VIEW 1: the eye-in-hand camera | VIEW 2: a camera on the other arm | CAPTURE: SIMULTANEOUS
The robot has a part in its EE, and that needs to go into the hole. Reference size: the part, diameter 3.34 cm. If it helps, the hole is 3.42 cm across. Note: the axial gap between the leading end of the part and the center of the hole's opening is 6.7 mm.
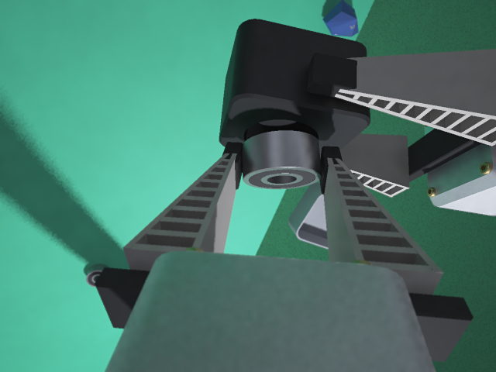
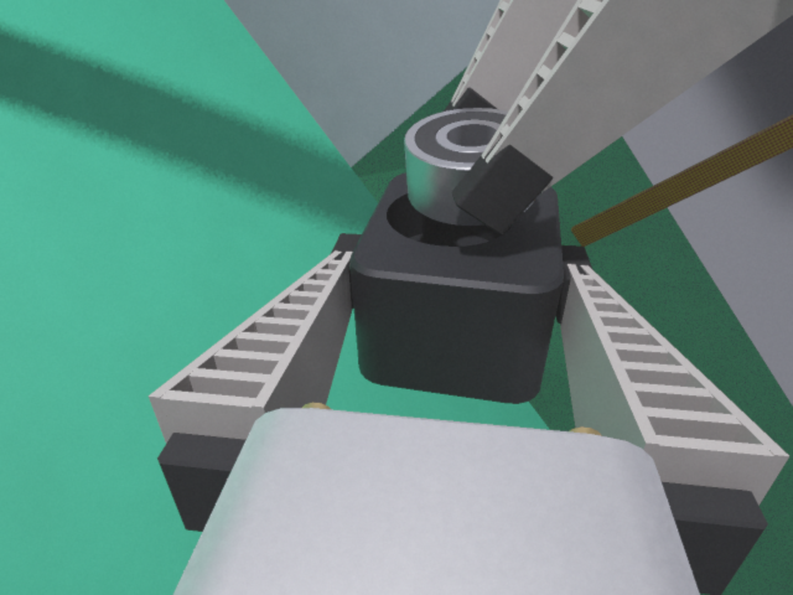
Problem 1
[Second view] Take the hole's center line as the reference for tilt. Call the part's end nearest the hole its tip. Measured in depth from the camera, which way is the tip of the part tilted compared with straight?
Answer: Away from the camera
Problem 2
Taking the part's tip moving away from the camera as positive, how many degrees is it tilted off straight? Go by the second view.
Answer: 5°
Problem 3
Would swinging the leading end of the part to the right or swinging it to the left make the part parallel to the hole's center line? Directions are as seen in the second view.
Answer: left
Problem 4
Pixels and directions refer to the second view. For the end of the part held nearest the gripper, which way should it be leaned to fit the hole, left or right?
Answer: right
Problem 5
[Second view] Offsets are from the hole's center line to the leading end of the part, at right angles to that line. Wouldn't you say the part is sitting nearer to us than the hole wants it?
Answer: No
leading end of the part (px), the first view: [280, 146]
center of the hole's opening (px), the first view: [280, 138]
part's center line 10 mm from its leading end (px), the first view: [281, 168]
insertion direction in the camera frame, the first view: [0.07, -0.95, 0.32]
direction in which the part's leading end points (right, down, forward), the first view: [-0.02, -0.97, 0.26]
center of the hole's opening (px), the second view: [449, 213]
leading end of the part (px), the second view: [471, 189]
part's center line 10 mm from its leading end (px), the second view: [472, 154]
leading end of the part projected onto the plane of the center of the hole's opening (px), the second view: [469, 212]
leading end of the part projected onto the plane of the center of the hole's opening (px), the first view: [280, 133]
